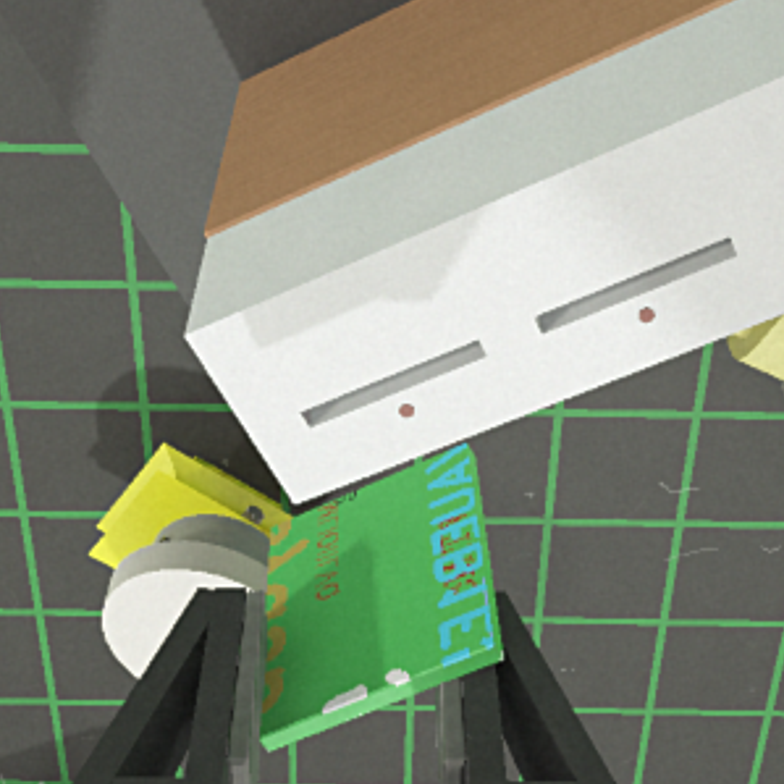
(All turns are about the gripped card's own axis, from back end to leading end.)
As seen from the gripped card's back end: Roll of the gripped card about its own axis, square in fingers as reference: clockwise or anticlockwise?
anticlockwise

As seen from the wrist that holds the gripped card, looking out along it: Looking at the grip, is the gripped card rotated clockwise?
no
